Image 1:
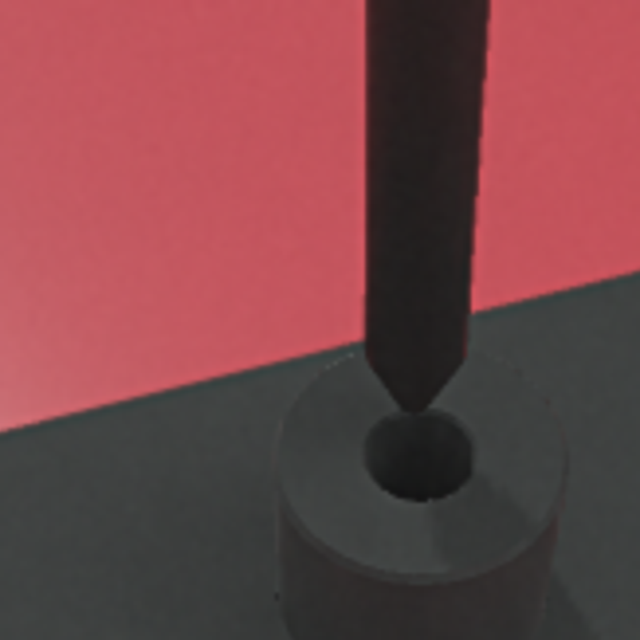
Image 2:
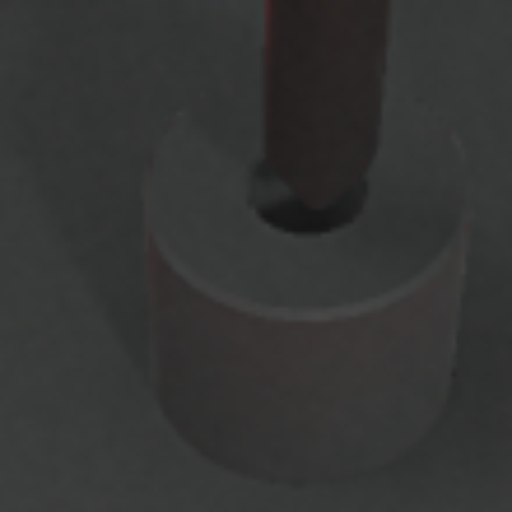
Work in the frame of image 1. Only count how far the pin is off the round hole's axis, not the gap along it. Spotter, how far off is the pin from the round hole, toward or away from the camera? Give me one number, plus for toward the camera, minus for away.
-2.3 mm
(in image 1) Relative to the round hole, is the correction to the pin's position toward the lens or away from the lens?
Toward the lens
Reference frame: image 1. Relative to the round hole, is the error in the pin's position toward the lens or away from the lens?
Away from the lens
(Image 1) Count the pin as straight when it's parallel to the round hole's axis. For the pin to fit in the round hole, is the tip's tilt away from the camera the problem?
No
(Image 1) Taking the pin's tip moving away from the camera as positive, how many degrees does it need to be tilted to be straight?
8°
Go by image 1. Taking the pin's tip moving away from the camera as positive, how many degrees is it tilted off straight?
-8°
